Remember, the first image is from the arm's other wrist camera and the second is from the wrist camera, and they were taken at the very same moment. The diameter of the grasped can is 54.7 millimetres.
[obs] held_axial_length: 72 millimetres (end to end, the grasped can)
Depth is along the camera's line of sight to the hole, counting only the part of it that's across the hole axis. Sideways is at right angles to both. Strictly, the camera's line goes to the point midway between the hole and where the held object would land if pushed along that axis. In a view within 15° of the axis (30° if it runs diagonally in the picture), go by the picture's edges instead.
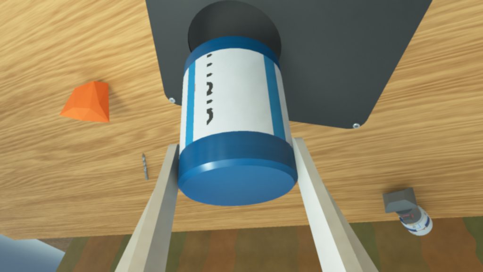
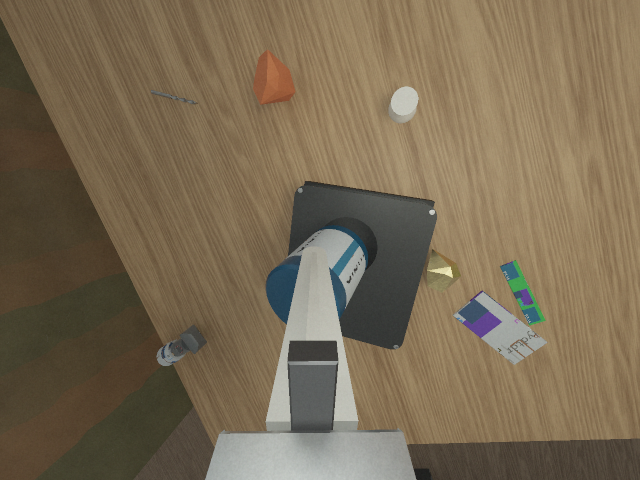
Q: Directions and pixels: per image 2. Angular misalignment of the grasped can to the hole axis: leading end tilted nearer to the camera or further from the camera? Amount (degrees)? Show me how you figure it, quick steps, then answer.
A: If it were straight, the grasped can would be seen about 20° from end-on
It's seen about 35° from end-on
Its tail end leans 35 - 20 = 15° further from the camera, so its leading end points nearer to the camera
Final answer: 15 degrees nearer
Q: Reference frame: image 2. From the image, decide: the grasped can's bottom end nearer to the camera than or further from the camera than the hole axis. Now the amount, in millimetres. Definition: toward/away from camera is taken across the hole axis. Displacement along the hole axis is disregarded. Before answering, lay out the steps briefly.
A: Image 2: leading end at (338, 253), hole at (346, 247)
Image 1: leading end at (232, 71), hole at (234, 47)
Let g be the gap along the axis, d the offset away from image 2's camera, and s the offset to the right in image 2
s ≈ -3.7 mm
In image 2 it looks 8.2 mm out along the axis: 0.3 g + 0.95 d + 0.02 s = 8.2
In image 1 it looks 13.1 mm out along the axis: 0.56 g + 0.08 d - 0.82 s = 13.1
Solving: g = 17.5 mm, d = 3.2 mm
Final answer: 3.2 mm further
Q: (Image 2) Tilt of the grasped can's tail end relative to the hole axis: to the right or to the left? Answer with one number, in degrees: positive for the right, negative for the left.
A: -5
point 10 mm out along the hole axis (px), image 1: (231, 56)
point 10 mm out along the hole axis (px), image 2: (344, 250)
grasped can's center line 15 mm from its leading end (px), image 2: (331, 261)
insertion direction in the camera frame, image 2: [0.24, -0.24, 0.94]
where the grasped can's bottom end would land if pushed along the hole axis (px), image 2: (341, 248)
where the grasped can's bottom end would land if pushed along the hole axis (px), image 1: (236, 54)
